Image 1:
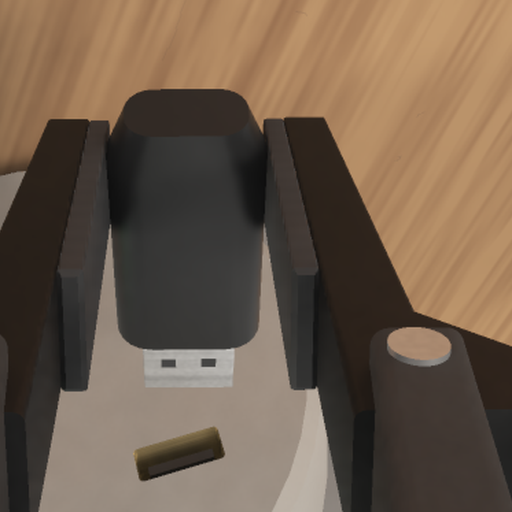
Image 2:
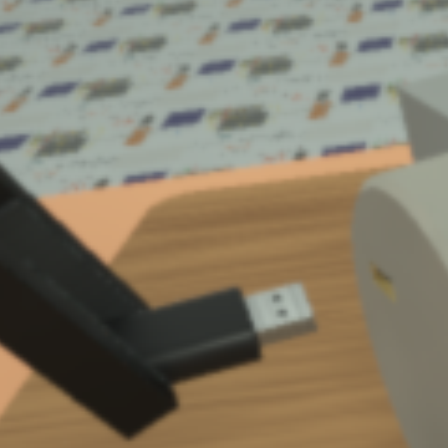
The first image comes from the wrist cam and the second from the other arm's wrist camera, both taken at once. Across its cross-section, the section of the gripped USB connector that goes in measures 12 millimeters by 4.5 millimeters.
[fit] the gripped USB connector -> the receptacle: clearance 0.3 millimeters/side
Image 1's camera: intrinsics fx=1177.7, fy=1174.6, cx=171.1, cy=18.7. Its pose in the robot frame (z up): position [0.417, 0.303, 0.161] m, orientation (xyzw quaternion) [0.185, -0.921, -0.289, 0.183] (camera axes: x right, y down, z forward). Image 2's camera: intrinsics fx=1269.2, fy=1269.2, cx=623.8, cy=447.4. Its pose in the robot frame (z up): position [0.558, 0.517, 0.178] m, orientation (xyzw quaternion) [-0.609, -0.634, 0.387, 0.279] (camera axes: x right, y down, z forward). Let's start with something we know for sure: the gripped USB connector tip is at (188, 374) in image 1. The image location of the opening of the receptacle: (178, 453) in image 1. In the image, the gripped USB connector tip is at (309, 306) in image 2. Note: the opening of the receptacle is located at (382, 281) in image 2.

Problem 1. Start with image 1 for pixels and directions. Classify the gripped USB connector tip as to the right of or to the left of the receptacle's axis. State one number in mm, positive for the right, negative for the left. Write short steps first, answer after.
Tip at (188, 374), receptacle at (178, 453)
Gap along the axis ≈ 15.3 mm
Pushed straight in, it lands at (202, 433)
Its miss has a component of 27.7 px to the right
Scale that way ≈ 6.94 px/mm
Offset = 27.7 / 6.94 = 4.0 mm
Final answer: +4.0

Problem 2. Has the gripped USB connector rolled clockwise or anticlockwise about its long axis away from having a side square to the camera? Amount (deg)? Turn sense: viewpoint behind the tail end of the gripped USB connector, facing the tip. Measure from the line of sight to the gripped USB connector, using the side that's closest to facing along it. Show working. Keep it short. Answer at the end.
Across its tip, its midline runs from (144, 374) to (232, 373)
Square to the camera, that would run from (144, 374) to (232, 373)
So it's rolled about 0°
Final answer: 0°

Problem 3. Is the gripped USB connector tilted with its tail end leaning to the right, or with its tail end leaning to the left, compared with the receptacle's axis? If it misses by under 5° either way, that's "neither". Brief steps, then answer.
Tip at (188, 374)
30 mm back along its center line: (187, 226)
If it were straight, that would be at (156, 233)
The difference has a component of 31.9 px to the right
At about 8.27 px/mm, that's 31.9 / 8.27 = 3.9 mm
Its tail end leans asin(3.9 / 30) = 7° that way, so its tip points to the left
Final answer: Right

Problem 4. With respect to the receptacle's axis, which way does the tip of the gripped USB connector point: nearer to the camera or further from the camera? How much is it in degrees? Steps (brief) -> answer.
If it were straight, the gripped USB connector would be seen about 34° from end-on
It's seen about 35° from end-on
Its tail end leans 35 - 34 = 1° further from the camera, so its tip points nearer to the camera
Final answer: Nearer, 1°

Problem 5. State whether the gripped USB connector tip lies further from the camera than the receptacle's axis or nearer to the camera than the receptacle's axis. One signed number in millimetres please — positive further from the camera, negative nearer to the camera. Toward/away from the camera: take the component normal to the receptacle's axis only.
+2.1

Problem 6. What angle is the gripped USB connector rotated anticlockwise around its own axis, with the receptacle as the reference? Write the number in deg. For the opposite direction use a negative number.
-13
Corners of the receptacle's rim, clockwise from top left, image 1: (132, 450), (216, 425), (226, 456), (140, 482)
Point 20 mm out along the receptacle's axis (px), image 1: (158, 375)
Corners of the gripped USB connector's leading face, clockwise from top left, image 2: (300, 281), (313, 314), (318, 331), (304, 298)
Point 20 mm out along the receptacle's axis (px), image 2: (290, 311)
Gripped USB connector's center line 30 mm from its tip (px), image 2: (162, 346)
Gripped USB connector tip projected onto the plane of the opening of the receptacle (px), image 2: (378, 283)

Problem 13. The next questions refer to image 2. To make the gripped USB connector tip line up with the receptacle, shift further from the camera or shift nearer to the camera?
Nearer

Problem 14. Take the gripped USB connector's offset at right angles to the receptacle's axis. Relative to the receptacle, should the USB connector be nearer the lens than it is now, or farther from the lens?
Nearer

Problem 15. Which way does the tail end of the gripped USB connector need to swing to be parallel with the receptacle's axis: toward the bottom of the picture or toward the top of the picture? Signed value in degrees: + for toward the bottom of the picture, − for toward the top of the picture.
+3
